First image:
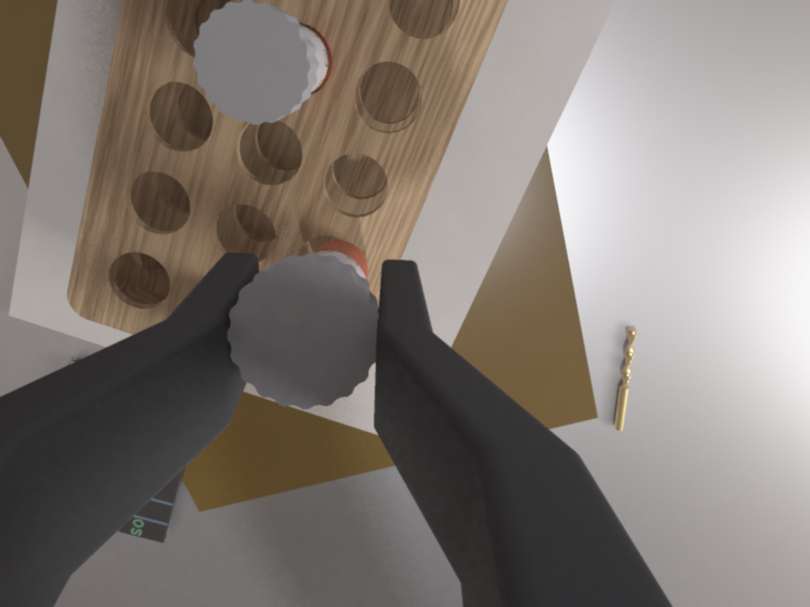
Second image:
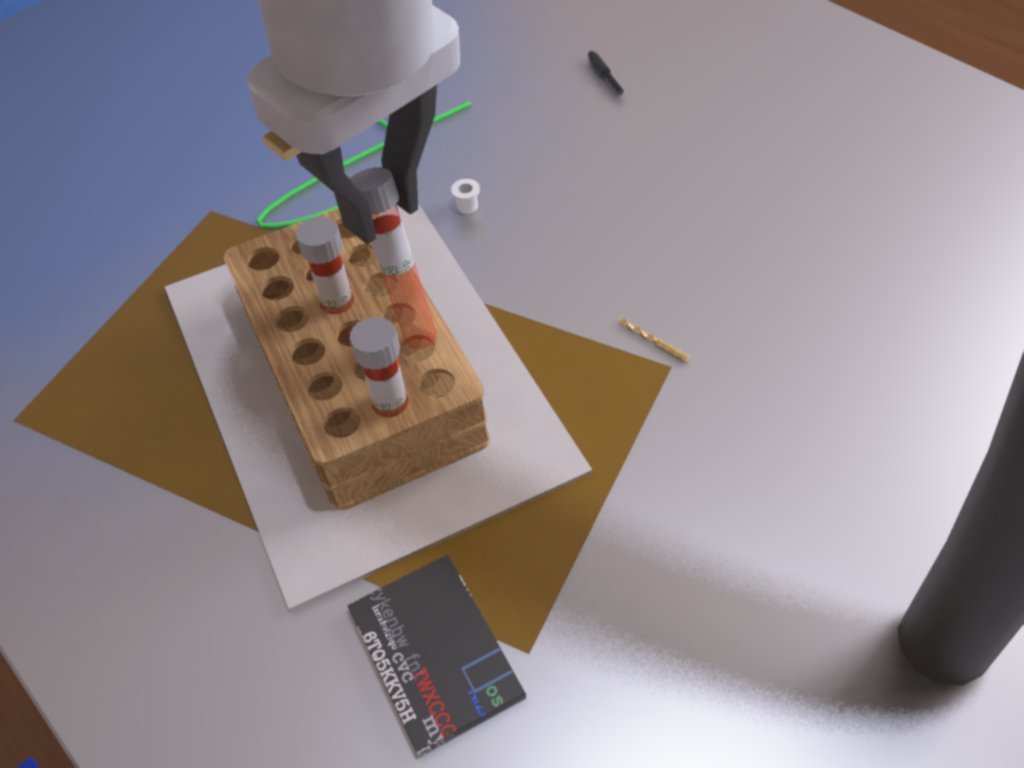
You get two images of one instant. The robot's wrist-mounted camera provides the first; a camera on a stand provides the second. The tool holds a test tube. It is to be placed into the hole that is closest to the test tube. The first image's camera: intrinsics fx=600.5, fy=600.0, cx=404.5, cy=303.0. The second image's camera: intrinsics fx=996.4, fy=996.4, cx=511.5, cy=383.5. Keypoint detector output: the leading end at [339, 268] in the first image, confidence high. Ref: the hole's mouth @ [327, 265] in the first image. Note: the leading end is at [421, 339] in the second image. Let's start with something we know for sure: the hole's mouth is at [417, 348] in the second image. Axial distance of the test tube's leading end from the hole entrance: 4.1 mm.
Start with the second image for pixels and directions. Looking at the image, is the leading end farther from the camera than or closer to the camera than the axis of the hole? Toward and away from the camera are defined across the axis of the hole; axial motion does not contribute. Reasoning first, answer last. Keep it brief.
The second image: leading end at [421, 339], hole at [417, 348]
The first image: leading end at [339, 268], hole at [327, 265]
Let g be the gap along the axis, d the offset away from the second image's camera, and s the offset to the right in the second image
s ≈ 3.7 mm
In the second image it looks 4.7 mm out along the axis: 0.64 g + 0.77 d = 4.7
In the first image it looks -0.1 mm out along the axis: 0.35 g - 0.9 d + 0.26 s = -0.1
Solving: g = 4.0 mm, d = 2.7 mm
So: Farther
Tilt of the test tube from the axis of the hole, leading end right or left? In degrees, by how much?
6° right
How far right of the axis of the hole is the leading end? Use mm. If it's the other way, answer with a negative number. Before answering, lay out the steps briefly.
Leading end at [421, 339], hole at [417, 348]
Gap along the axis ≈ 4.1 mm
Pushed straight in, it lands at [422, 343]
Its miss has a component of 6.1 px right
Scale that way ≈ 1.64 px/mm
Offset = 6.1 / 1.64 = 3.7 mm
So: 3.7
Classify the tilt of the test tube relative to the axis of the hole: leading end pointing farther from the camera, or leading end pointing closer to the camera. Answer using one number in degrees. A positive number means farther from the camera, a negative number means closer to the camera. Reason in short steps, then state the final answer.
If it were straight, the test tube would be seen about 40° from end-on
It's seen about 54° from end-on
Its tail end leans 54 - 40 = 14° farther from the camera, so its leading end points closer to the camera
So: -14
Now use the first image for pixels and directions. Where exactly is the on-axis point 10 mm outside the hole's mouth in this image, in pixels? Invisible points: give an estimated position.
[323, 274]
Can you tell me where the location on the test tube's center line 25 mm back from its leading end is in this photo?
[334, 276]
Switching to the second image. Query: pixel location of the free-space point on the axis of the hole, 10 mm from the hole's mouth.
[415, 337]
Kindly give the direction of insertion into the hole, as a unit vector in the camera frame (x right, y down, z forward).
[0.05, 0.60, 0.80]
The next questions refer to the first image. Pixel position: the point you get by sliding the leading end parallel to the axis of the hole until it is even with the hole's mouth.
[340, 264]
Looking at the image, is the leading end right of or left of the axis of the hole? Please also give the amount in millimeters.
4.4 mm right
